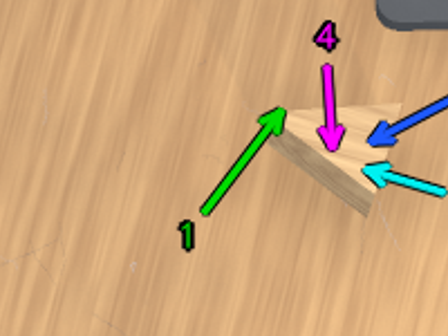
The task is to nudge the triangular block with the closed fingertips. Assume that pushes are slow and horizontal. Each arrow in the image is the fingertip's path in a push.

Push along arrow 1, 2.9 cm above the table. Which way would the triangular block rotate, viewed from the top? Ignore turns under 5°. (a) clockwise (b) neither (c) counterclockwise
a
